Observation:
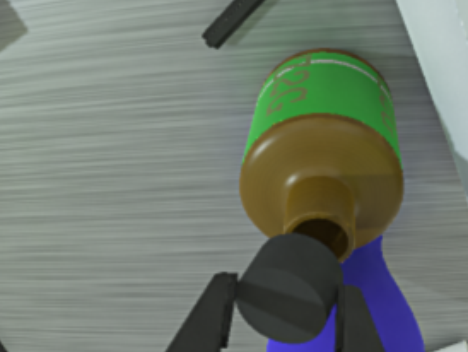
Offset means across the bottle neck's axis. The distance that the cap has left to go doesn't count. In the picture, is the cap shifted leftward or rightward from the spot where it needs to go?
It's shifted leftward.
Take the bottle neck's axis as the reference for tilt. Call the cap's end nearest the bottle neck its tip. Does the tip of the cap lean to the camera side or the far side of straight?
It leans to the far side, by 3°.
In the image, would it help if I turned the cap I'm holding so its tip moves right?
No
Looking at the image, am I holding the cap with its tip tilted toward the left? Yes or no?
No
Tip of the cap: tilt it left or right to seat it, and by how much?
Left by 16°
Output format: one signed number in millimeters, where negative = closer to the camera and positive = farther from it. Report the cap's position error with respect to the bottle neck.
1
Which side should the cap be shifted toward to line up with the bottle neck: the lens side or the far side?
the lens side
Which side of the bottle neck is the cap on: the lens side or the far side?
the far side
